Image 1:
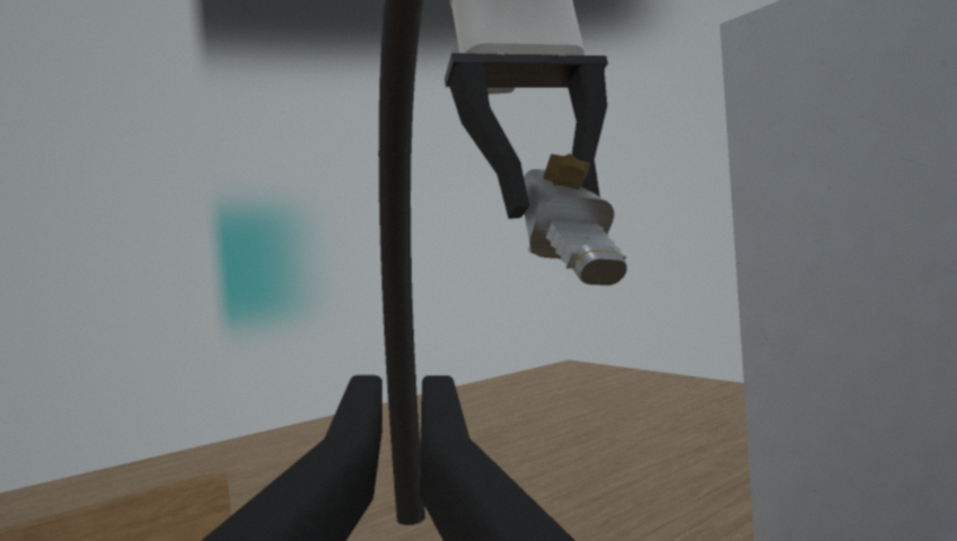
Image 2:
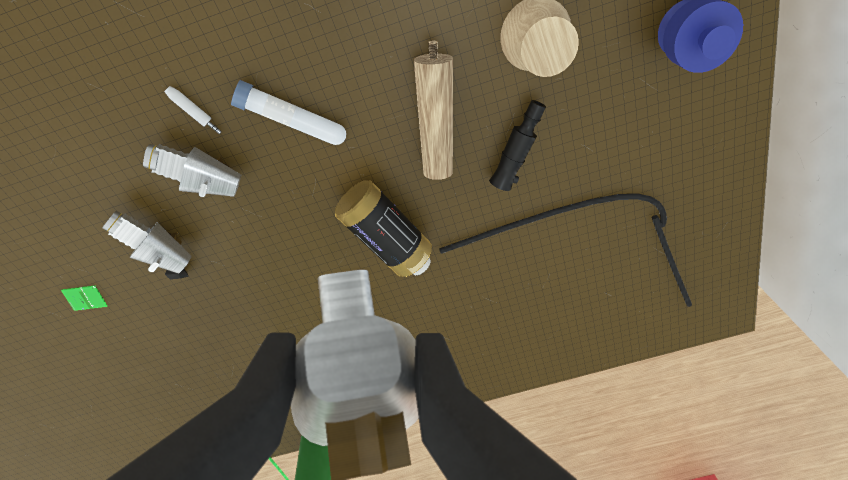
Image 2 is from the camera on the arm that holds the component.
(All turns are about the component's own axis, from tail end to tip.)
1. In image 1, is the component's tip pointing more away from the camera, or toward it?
toward
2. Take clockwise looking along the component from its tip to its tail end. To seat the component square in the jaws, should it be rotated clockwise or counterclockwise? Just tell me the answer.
counterclockwise
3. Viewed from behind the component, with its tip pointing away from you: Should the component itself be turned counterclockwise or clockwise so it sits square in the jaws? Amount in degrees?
clockwise, 9°
